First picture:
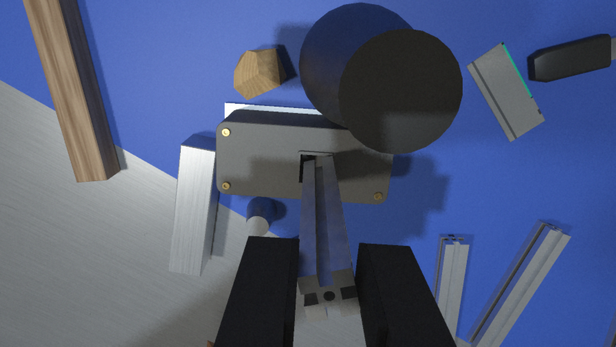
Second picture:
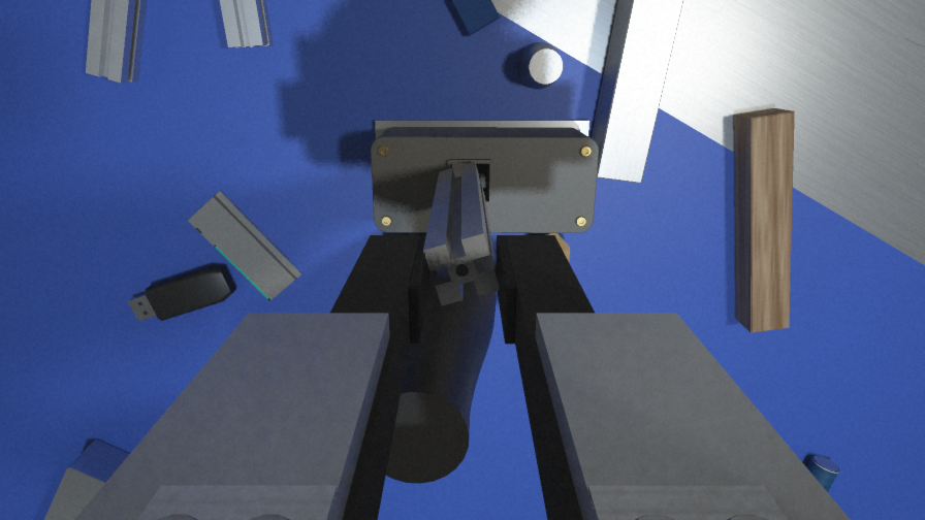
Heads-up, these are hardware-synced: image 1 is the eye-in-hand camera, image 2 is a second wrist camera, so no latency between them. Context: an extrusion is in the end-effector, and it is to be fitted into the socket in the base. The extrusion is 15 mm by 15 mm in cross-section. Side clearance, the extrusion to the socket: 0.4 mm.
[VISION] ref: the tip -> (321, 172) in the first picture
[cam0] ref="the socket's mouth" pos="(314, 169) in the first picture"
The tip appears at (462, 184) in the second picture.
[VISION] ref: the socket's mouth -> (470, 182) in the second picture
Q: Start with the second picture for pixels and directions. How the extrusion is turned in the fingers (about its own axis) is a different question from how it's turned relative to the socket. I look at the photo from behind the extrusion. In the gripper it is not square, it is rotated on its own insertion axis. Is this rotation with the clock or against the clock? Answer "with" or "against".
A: against
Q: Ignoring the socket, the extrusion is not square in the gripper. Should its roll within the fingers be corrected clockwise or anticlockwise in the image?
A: Clockwise
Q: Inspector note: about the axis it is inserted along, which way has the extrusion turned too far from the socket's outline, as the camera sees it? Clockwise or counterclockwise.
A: counterclockwise
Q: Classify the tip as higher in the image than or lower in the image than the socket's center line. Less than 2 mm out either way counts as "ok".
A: ok
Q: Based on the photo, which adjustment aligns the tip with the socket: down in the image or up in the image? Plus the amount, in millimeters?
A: 0.1 mm down
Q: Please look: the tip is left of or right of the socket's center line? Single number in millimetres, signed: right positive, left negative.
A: -3.3
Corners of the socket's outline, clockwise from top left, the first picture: (300, 154), (330, 156), (328, 184), (298, 182)
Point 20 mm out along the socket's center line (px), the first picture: (314, 183)
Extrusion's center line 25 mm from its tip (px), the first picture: (322, 190)
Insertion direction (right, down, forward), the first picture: [0.01, -0.33, 0.94]
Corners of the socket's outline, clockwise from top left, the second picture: (451, 163), (489, 163), (489, 201), (451, 201)
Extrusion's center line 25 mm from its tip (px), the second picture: (462, 198)
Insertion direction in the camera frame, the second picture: [0.00, -0.32, 0.95]
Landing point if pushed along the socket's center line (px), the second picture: (462, 182)
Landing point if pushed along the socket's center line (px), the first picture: (320, 170)
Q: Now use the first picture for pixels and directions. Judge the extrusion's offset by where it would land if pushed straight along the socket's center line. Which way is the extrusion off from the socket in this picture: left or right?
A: right
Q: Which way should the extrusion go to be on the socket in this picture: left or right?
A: left
